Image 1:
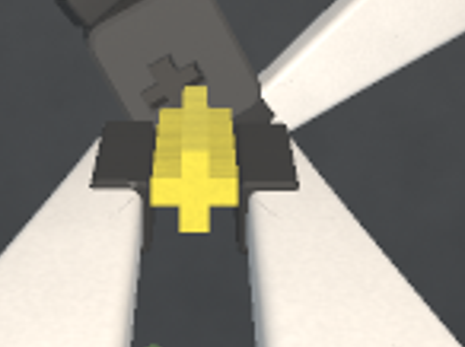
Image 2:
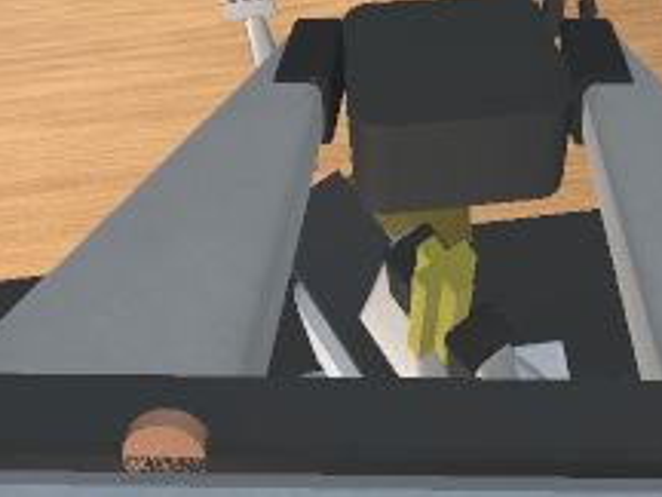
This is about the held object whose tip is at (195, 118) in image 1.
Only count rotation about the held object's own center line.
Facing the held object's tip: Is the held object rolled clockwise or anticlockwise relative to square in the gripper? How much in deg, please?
0°

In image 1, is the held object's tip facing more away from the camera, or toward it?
away
